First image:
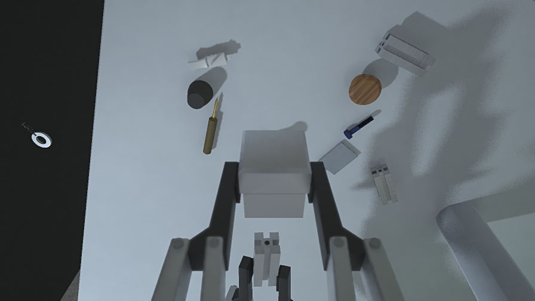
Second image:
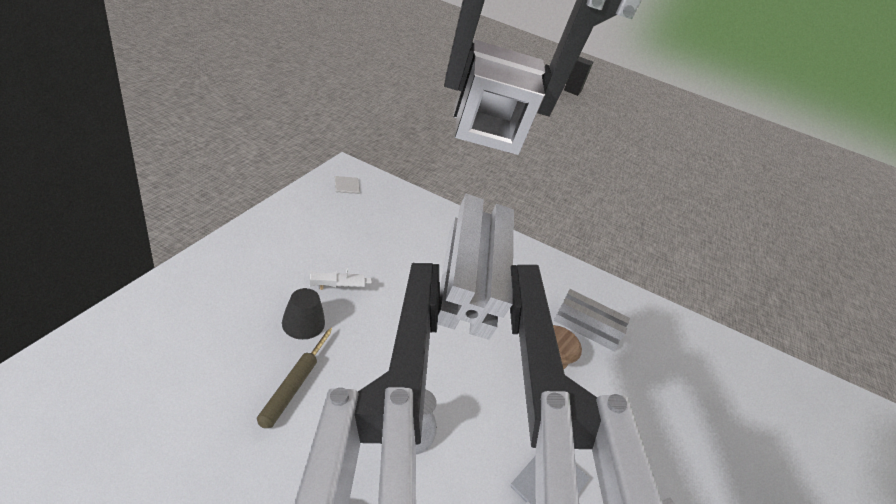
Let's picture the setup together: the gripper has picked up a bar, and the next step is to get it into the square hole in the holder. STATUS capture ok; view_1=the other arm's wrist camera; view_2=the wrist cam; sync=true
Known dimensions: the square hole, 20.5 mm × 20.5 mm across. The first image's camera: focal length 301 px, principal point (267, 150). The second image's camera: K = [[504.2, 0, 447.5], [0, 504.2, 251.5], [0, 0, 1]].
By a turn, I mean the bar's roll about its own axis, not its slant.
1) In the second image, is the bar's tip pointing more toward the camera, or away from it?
away

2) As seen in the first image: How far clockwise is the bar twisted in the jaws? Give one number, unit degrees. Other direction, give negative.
-18.8

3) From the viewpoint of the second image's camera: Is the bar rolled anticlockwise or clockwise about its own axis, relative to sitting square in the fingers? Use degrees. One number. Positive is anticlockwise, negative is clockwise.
-18.8

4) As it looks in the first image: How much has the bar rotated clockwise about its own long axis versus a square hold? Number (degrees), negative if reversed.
-18.8
